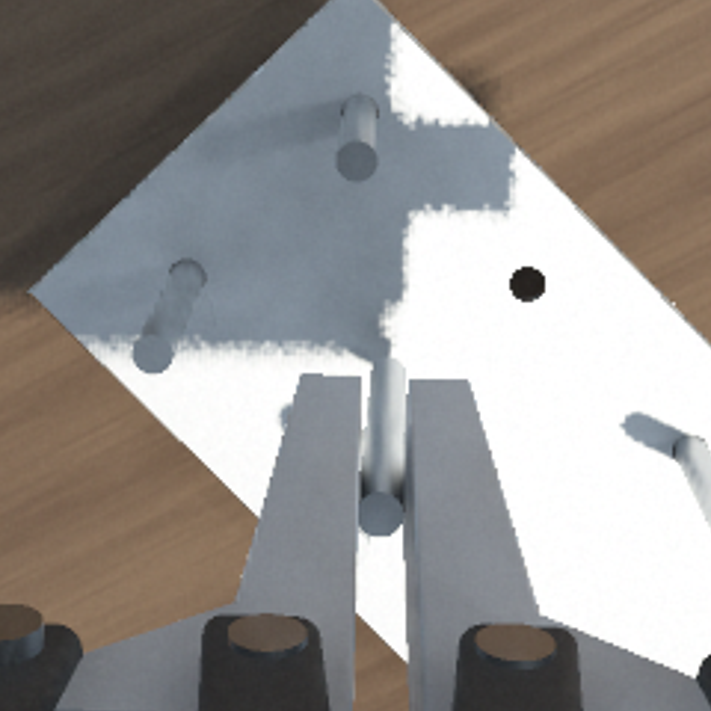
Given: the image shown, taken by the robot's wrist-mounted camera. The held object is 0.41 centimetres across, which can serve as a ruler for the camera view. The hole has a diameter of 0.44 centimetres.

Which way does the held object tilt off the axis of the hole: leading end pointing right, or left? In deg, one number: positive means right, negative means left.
1

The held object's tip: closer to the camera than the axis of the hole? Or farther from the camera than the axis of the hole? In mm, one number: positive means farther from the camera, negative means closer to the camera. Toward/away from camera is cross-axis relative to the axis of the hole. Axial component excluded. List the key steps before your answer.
Leading end at [388, 374], hole at [527, 284]
Gap along the axis ≈ 7.0 mm
Pushed straight in, it lands at [388, 354]
Its miss has a component of 47.4 px farther from the camera
Scale that way ≈ 8.31 px/mm
Offset = 47.4 / 8.31 = 5.7 mm
Final answer: 5.7

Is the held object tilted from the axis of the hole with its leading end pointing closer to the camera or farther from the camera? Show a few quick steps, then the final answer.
Leading end at [388, 374]
30 mm back along its center line: [383, 460]
If it were straight, that would be at [390, 474]
The difference has a component of 15.1 px closer to the camera
At about 10.12 px/mm, that's 15.1 / 10.12 = 1.5 mm
Its back end leans asin(1.5 / 30) = 3° that way, so its leading end points farther from the camera
Final answer: farther
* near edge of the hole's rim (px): [524, 266]
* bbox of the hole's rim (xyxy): [509, 266, 546, 302]
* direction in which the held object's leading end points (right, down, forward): [0.04, -0.11, 0.99]
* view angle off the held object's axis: 16°
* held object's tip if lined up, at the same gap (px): [533, 301]
